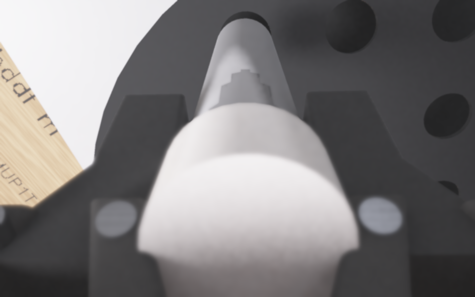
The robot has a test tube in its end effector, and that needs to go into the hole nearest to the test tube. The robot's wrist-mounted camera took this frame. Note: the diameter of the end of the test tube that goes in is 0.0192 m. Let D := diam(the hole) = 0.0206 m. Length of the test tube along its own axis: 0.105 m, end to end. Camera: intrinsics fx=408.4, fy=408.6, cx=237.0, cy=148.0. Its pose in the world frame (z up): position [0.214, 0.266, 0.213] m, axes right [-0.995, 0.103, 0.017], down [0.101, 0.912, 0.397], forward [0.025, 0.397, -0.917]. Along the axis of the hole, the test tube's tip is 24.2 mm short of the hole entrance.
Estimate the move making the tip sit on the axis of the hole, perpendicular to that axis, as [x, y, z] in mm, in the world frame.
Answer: [-1.2, 0.7, 0.0]

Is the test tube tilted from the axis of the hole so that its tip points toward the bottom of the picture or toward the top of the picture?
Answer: Up

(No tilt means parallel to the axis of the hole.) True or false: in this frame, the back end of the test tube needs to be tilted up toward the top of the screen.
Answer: True

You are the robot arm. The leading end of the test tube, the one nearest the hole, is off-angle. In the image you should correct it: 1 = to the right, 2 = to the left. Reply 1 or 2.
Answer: 2

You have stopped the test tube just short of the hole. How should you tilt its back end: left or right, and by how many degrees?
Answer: Right, 1.7°

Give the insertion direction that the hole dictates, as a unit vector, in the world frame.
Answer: [0.00, 0.00, -1.00]

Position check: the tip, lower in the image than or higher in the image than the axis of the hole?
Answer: Higher

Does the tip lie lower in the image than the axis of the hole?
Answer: No

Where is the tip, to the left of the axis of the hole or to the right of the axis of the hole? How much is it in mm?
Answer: Left, 1.2 mm

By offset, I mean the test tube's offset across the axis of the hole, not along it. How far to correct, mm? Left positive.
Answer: -1.2 mm
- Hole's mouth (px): (245,38)
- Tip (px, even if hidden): (244,47)
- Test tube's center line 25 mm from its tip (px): (244,66)
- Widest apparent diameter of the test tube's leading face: 52 px
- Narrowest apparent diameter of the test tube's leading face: 51 px
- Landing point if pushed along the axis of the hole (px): (242,37)
